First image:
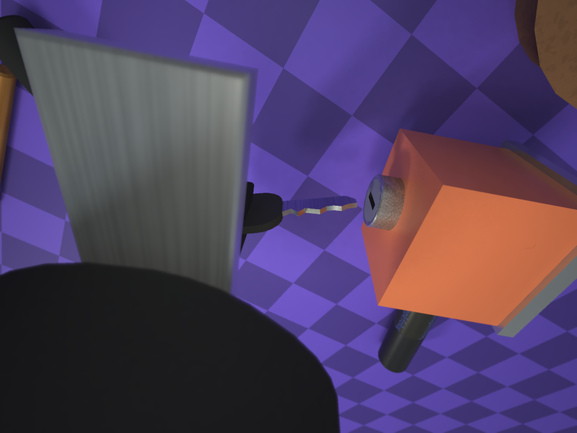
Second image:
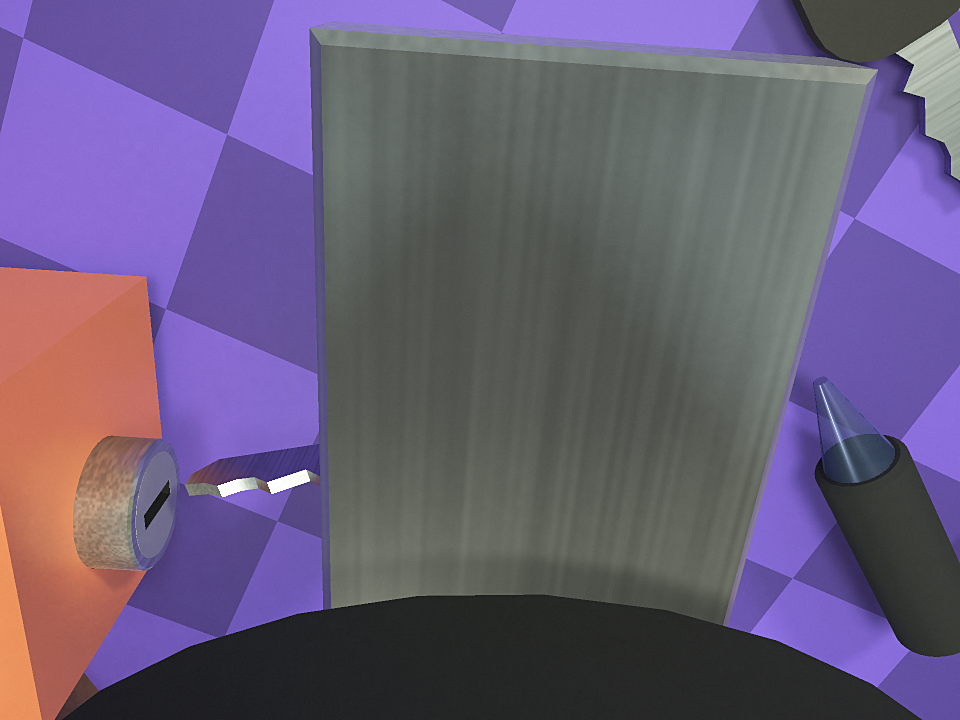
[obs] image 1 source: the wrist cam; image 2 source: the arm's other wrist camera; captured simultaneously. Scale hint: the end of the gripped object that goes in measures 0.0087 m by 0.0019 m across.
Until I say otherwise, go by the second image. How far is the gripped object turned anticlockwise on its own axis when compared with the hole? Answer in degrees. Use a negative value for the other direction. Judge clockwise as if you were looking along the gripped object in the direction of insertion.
+3
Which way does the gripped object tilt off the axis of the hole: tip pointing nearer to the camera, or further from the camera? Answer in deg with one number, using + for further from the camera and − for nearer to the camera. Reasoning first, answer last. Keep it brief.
If it were straight, the gripped object would be seen about 72° from end-on
It's seen about 61° from end-on
Its back end leans 72 - 61 = 11° nearer to the camera, so its tip points further from the camera
Final answer: +11
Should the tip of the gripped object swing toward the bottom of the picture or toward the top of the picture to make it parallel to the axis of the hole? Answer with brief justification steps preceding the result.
Tip at (190, 484)
10 mm back along its center line: (258, 474)
If it were straight, that would be at (262, 489)
The difference has a component of 13.7 px toward the top of the picture
At about 7.33 px/mm, that's 13.7 / 7.33 = 1.9 mm
Its back end leans asin(1.9 / 10) = 11° that way, so its tip points toward the bottom of the picture
Final answer: up
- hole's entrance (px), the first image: (371, 200)
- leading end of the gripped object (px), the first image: (356, 203)
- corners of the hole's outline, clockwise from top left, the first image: (370, 190), (375, 204), (372, 210), (368, 196)
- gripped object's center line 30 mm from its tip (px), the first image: (271, 210)
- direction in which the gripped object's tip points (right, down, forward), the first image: [0.99, -0.08, -0.07]
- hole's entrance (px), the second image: (157, 504)
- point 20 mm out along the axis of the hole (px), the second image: (301, 512)
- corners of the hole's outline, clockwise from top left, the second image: (168, 479), (170, 493), (145, 530), (143, 515)
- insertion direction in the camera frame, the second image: [-1.00, -0.06, -0.02]
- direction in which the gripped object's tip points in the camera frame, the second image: [-0.98, 0.16, 0.14]
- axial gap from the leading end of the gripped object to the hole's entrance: 4.4 mm
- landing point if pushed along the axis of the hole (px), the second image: (158, 482)
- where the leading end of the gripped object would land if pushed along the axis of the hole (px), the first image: (368, 205)
